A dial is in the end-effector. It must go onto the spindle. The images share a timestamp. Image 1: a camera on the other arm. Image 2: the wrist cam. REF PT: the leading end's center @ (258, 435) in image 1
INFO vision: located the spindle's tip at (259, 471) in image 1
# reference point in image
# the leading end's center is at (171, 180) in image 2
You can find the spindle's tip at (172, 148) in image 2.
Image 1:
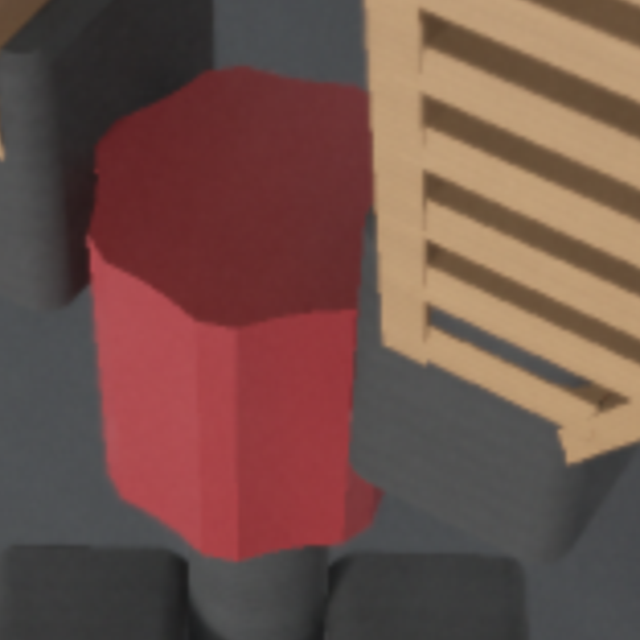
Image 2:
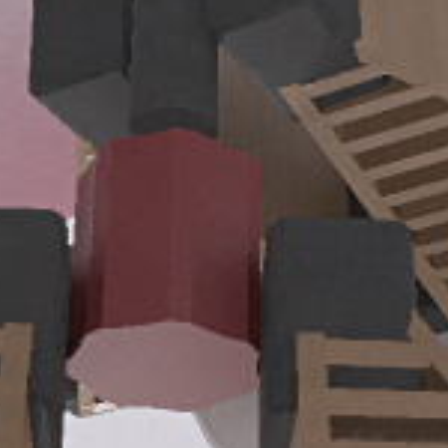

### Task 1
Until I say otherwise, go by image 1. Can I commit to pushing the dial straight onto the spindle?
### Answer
Yes. It's lined up and straight, so push it straight on.
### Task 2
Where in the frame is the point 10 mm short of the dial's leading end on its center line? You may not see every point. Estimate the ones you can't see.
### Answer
(259, 296)
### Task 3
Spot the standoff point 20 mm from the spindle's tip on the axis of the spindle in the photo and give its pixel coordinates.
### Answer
(263, 182)
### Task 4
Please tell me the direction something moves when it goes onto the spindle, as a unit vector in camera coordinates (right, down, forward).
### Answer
[0.01, 0.57, 0.82]
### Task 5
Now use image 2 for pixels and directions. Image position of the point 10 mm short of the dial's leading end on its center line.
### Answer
(167, 291)
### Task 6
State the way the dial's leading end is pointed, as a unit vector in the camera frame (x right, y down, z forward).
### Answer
[0.05, -0.83, 0.55]
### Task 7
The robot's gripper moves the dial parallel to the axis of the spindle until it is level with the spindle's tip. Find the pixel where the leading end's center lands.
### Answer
(172, 148)
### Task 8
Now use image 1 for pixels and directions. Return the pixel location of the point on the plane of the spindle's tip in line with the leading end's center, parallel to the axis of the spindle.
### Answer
(258, 473)
